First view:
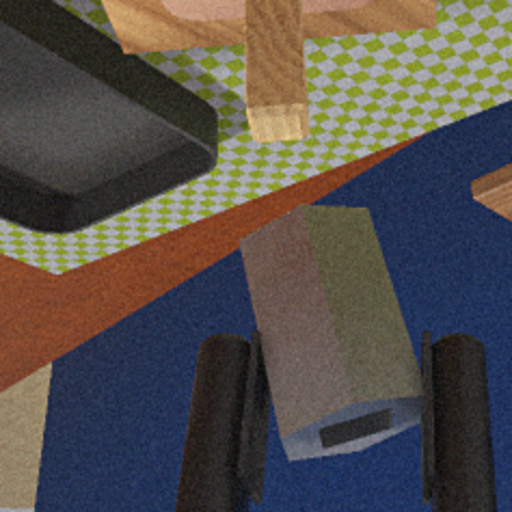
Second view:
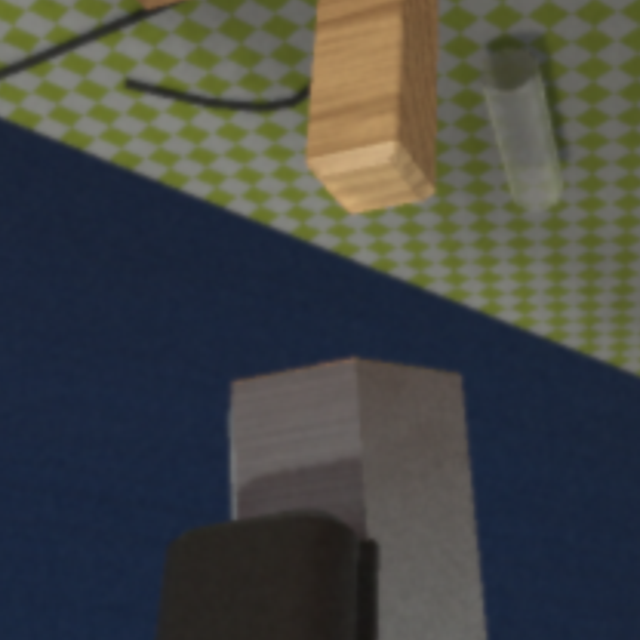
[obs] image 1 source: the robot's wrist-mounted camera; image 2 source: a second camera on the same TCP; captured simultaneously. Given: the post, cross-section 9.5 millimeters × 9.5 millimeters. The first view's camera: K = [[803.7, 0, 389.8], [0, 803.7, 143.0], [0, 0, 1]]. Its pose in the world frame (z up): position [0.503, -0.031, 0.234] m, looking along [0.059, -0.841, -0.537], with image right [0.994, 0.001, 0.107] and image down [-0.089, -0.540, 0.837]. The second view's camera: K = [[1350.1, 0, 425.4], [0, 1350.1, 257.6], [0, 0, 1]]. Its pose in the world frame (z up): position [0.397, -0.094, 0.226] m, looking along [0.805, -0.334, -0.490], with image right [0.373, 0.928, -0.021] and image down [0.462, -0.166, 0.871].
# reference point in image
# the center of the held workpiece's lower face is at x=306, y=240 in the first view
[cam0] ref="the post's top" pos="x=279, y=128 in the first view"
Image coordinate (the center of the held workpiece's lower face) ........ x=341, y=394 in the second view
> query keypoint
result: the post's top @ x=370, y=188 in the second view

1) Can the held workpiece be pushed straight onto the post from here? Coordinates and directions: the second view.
Not yet. Tilt the held workpiece's back end 7° to the left and 8° nearer to the camera, pivoting on its leading end. Shift the held workpiece 1.7 mm to the right and 4.5 mm nearer to the camera. Then guide it straight on.

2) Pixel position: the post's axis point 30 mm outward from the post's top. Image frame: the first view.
x=285, y=303

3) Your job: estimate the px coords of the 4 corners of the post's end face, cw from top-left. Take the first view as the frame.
x=251, y=117, x=301, y=112, x=305, y=139, x=258, y=144

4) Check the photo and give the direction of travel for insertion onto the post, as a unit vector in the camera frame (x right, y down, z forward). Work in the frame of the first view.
[-0.11, -0.84, 0.54]

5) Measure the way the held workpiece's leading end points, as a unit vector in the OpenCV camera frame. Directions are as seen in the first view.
[-0.28, -0.78, 0.55]

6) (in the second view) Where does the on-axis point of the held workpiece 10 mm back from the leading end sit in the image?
x=348, y=506

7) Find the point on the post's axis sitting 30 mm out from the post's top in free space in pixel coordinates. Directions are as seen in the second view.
x=355, y=499

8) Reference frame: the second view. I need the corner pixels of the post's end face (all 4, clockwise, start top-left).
x=313, y=175, x=393, y=158, x=425, y=202, x=349, y=216

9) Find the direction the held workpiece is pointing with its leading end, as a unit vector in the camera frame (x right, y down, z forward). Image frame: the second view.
[-0.08, -0.93, 0.35]

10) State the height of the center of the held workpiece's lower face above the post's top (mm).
18.8 mm

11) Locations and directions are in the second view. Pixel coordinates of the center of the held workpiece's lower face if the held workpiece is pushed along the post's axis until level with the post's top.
x=351, y=212

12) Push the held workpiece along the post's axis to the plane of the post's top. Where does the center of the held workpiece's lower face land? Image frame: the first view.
x=301, y=138

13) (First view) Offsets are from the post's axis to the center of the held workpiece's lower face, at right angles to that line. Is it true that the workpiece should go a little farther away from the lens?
No
